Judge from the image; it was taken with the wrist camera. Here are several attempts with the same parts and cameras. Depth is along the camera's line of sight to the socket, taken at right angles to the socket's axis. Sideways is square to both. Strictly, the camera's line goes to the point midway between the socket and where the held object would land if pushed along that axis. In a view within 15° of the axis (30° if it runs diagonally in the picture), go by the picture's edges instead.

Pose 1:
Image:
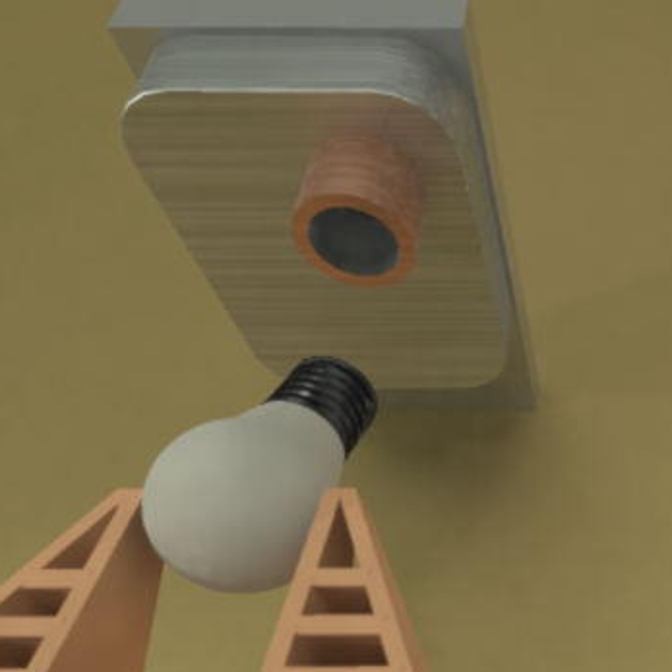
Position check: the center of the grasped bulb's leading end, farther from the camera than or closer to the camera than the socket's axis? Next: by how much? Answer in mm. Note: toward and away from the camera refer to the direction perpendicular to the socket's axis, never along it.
Farther, 6 mm
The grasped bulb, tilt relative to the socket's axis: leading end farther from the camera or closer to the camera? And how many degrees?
Farther, 15 degrees
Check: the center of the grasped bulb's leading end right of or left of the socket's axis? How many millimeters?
Right, 3 mm
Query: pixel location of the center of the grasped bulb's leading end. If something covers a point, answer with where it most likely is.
[336, 393]
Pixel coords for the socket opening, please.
[354, 243]

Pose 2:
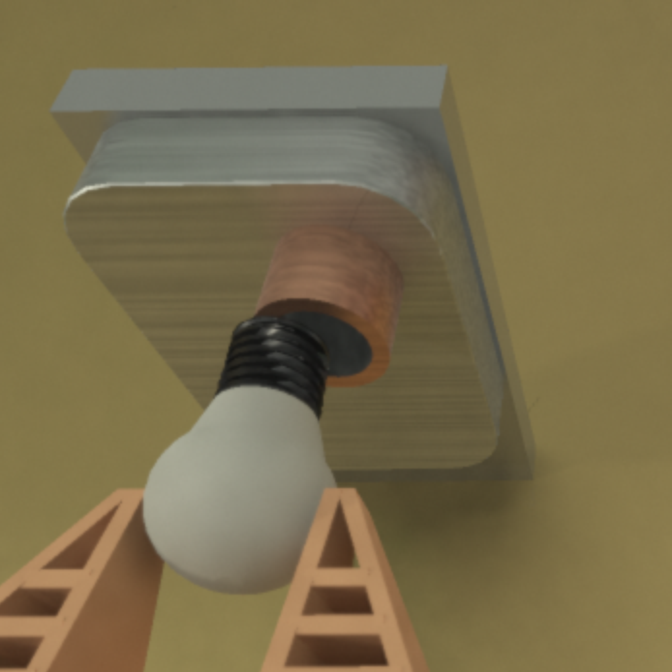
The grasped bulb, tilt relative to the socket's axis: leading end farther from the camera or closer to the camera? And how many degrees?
Farther, 4 degrees
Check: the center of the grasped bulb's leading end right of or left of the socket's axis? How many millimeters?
Left, 5 mm
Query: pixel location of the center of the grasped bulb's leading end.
[282, 347]
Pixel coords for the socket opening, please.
[322, 345]

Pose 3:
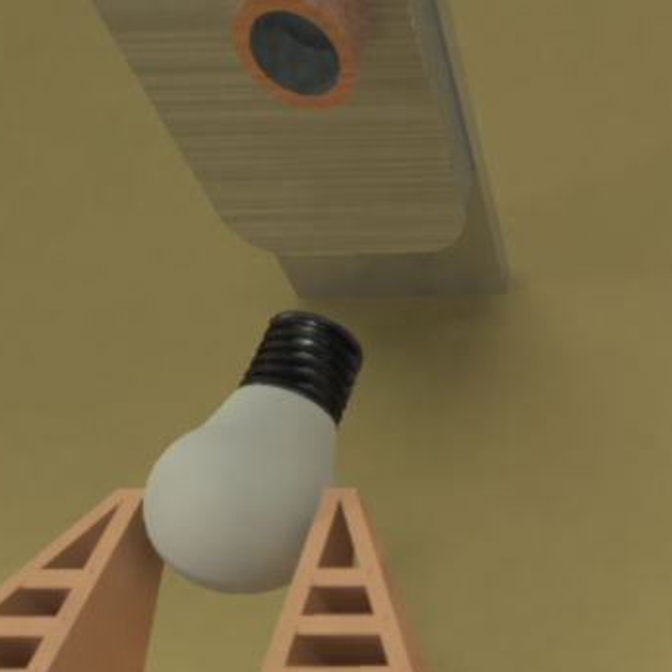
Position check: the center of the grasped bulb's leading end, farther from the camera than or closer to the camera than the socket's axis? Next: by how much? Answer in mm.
Farther, 3 mm
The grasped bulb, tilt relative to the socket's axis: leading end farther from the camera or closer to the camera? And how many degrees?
Closer, 4 degrees
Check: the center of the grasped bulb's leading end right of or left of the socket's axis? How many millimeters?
Right, 15 mm
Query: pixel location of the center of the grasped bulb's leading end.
[318, 341]
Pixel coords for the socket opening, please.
[295, 55]

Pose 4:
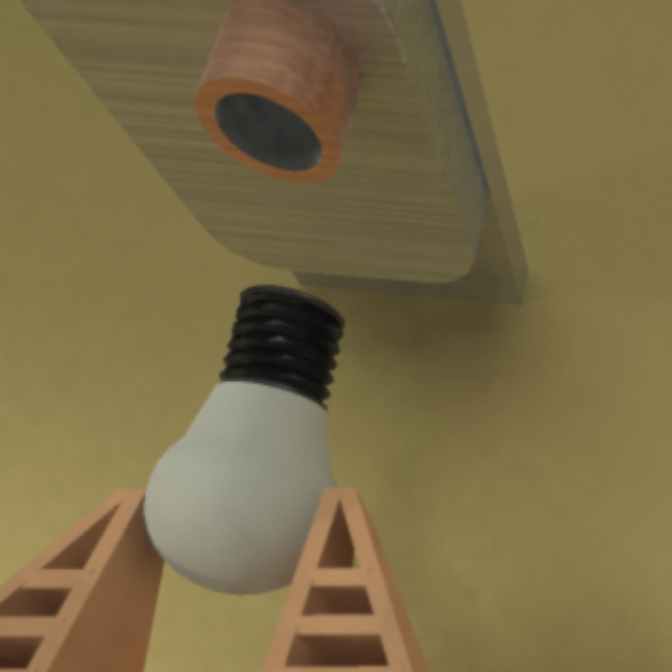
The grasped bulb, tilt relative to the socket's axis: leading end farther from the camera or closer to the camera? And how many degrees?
Closer, 5 degrees
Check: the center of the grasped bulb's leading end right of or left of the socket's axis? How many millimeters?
Right, 9 mm
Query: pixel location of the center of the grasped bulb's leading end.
[294, 308]
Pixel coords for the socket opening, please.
[269, 134]

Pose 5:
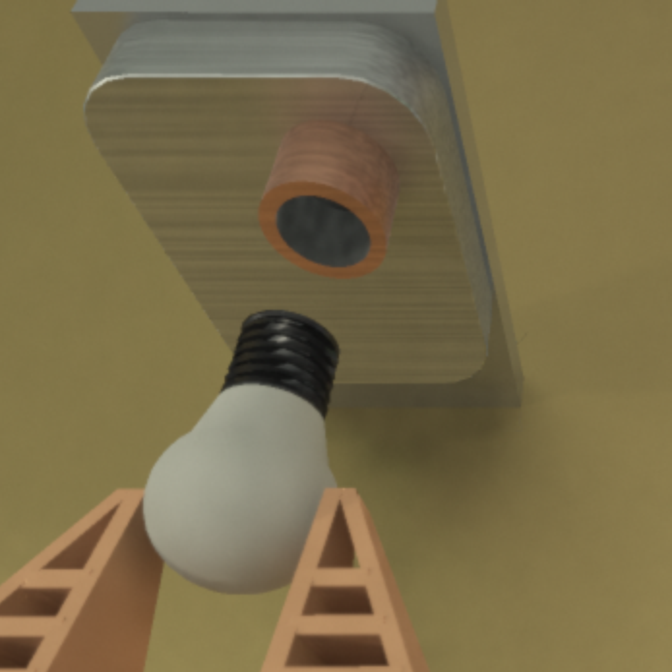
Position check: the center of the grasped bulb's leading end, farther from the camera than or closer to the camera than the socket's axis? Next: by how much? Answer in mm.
0 mm
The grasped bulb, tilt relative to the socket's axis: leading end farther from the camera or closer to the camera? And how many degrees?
0 degrees
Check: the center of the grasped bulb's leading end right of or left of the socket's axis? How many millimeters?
0 mm
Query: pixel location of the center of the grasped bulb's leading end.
[292, 340]
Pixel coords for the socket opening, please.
[323, 233]

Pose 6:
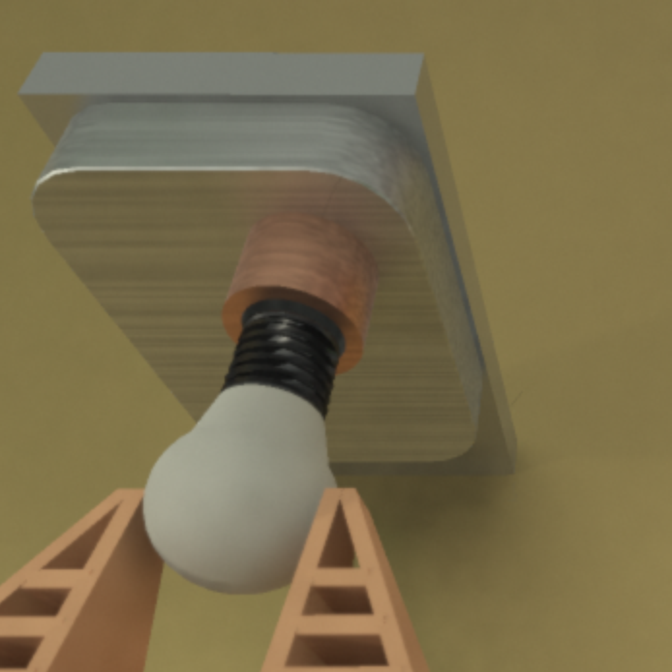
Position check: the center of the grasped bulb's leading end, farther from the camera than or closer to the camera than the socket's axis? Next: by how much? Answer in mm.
0 mm
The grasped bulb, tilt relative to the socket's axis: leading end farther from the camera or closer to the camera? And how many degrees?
0 degrees
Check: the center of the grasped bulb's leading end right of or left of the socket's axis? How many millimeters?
0 mm
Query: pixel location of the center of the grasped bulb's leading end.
[292, 340]
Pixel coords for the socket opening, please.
[294, 334]
